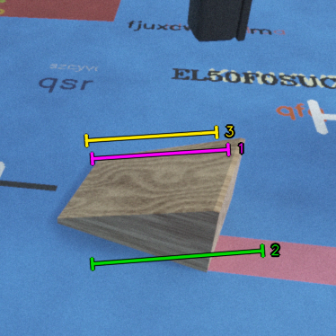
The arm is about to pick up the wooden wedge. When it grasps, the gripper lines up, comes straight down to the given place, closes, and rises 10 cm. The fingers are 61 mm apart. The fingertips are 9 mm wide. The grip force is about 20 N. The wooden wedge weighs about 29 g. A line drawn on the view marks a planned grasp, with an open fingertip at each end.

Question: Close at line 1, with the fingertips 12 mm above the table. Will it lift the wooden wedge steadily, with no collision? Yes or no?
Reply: No
